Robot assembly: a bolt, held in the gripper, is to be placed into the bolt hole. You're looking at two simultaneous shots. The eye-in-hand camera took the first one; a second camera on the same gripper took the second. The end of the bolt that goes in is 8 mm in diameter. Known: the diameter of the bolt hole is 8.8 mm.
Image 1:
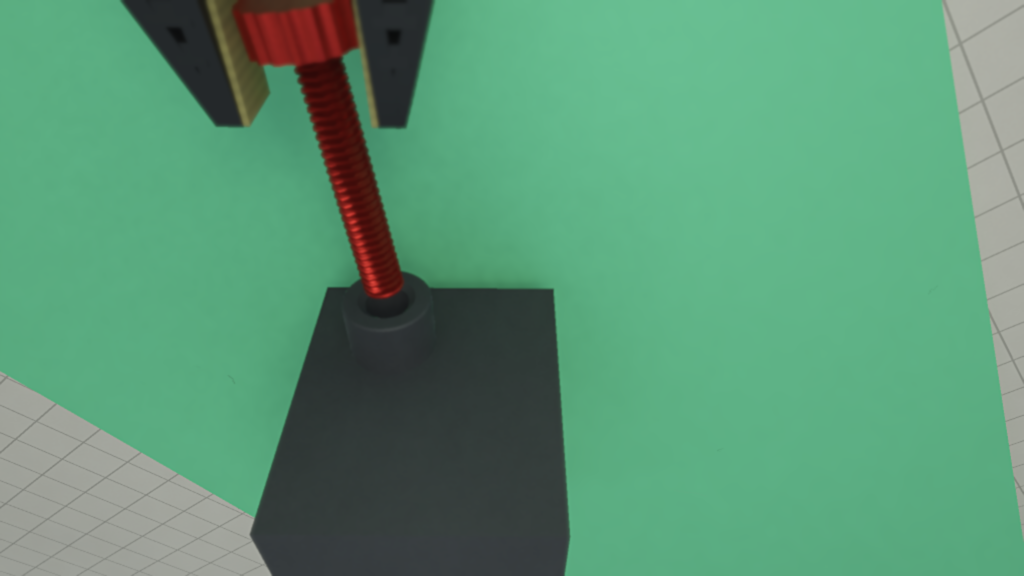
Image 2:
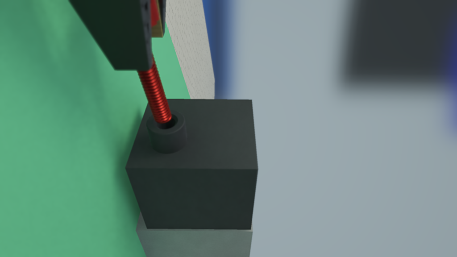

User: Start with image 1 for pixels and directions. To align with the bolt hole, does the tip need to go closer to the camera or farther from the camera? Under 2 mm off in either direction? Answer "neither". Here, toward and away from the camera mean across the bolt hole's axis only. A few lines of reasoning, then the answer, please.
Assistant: Image 1: tip at [384, 287], bolt hole at [386, 298]
Image 2: tip at [163, 117], bolt hole at [165, 121]
Let g be the gap along the axis, d the offset away from image 1's camera, and s the offset to the right in image 1
s ≈ 0.0 mm
In image 1 it looks 2.2 mm out along the axis: 0.74 g + 0.68 d = 2.2
In image 2 it looks -0.8 mm across the axis (right is positive): -1.0 d + 0.02 s = -0.8
Solving: g = 2.2 mm, d = 0.8 mm
So: neither

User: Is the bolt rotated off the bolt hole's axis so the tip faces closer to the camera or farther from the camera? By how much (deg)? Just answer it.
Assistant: 5 degrees closer

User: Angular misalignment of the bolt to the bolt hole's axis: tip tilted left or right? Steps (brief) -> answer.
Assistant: Tip at [384, 287]
50 mm back along its center line: [307, 24]
If it were straight, that would be at [341, 30]
The difference has a component of 34.0 px left
At about 7.02 px/mm, that's 34.0 / 7.02 = 4.8 mm
Its tail end leans asin(4.8 / 50) = 6° that way, so its tip points right
So: right
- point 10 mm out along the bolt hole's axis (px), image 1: [380, 259]
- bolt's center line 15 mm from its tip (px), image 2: [155, 93]
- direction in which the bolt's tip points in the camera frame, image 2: [0.06, 0.65, 0.75]
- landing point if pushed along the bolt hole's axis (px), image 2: [163, 121]
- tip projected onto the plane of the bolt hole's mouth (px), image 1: [386, 295]
